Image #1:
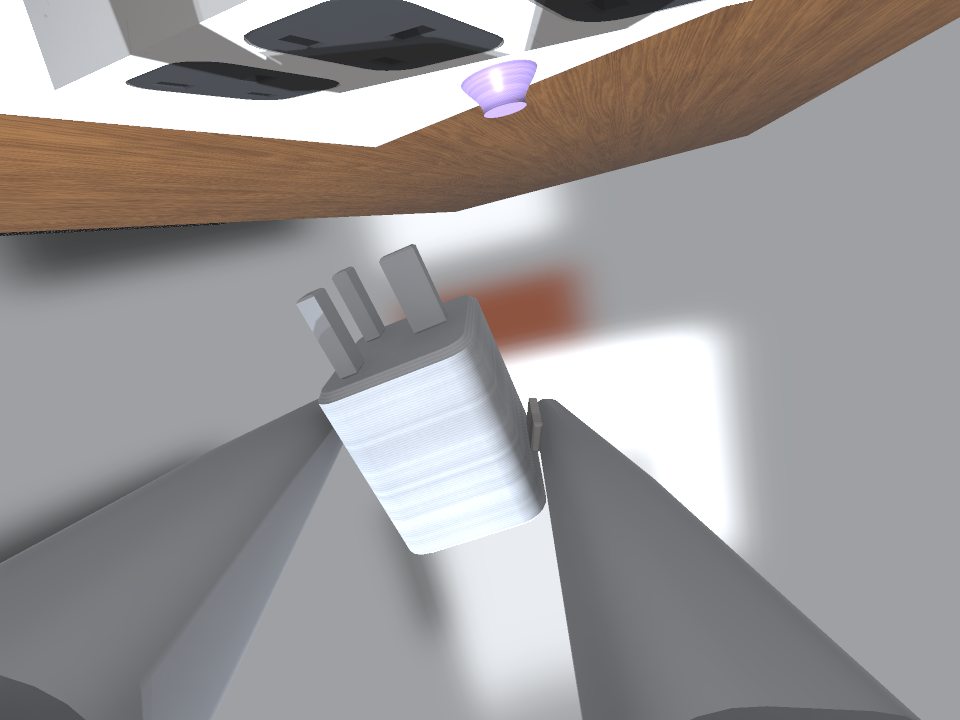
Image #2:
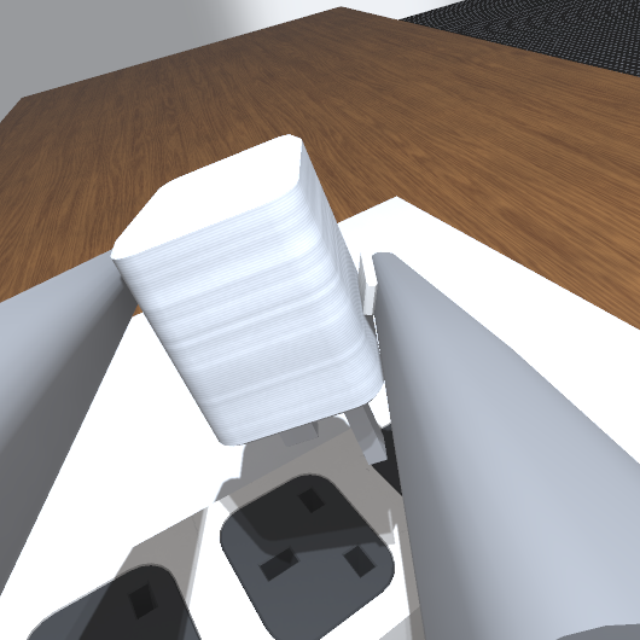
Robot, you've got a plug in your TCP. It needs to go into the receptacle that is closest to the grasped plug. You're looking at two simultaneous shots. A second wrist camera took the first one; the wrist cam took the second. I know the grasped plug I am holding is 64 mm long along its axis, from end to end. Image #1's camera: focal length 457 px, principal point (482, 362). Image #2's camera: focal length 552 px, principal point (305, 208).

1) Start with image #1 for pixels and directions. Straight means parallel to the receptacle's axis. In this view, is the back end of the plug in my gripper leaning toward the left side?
No
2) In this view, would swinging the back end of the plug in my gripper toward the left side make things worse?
No
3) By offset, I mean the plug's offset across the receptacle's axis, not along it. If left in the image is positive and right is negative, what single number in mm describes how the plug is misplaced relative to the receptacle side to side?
+9.1 mm
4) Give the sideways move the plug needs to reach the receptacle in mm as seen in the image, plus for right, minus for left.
+9.1 mm
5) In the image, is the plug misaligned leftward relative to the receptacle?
Yes
